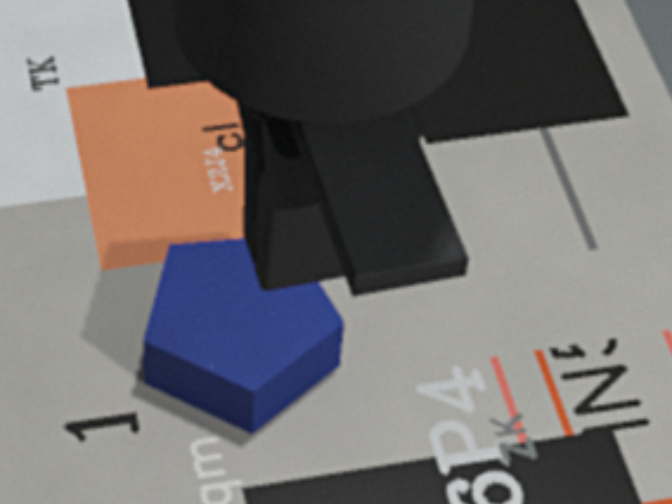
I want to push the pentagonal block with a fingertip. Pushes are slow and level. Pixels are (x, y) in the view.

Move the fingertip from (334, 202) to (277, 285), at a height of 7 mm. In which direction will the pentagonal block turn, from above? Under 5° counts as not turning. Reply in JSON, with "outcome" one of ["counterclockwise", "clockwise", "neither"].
{"outcome": "neither"}
